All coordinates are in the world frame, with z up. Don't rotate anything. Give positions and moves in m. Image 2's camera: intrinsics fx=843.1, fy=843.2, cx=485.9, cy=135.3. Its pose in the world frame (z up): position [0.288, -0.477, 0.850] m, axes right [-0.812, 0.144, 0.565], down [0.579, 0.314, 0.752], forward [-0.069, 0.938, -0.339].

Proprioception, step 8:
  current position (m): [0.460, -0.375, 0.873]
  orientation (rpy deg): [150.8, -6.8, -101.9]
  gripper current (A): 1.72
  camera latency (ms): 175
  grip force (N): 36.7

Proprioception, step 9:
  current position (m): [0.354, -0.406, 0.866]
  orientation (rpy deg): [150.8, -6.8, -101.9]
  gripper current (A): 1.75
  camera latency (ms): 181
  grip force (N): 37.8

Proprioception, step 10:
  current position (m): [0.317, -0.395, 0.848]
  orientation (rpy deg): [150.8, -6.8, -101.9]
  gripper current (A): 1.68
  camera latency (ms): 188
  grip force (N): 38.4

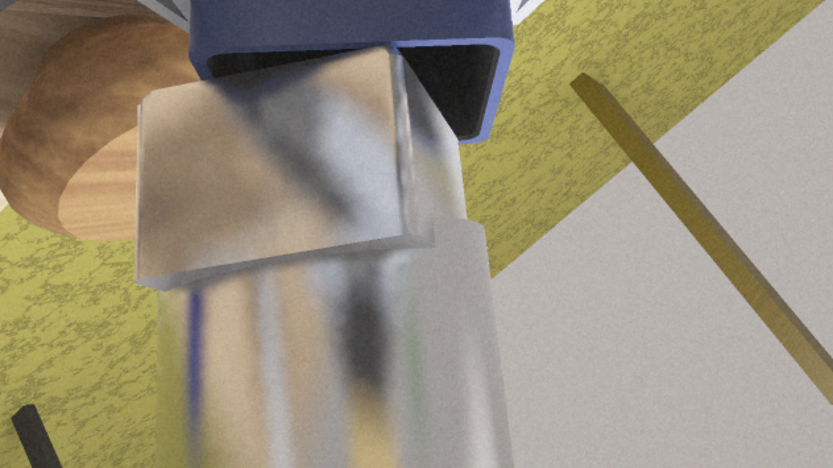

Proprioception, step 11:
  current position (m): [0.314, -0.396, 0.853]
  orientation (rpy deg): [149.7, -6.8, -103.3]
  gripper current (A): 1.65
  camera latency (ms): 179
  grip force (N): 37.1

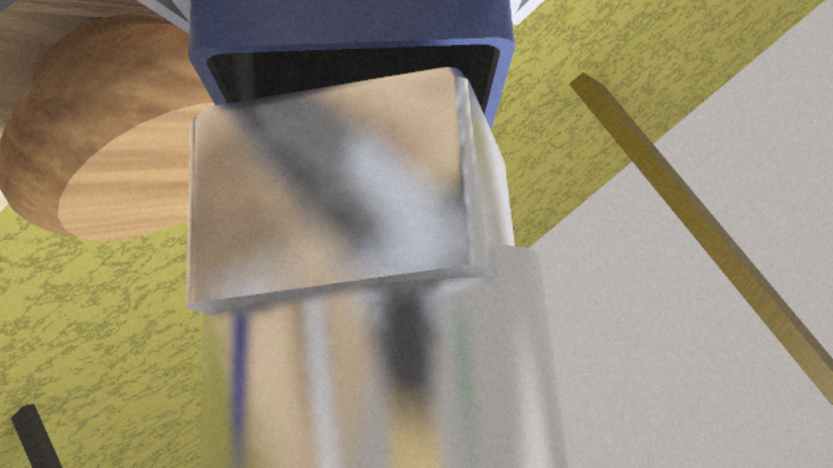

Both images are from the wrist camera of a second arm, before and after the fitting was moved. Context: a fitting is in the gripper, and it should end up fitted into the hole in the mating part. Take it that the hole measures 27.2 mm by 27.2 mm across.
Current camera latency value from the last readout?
179 ms
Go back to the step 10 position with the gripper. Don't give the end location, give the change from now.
[0.003, 0.001, -0.005]
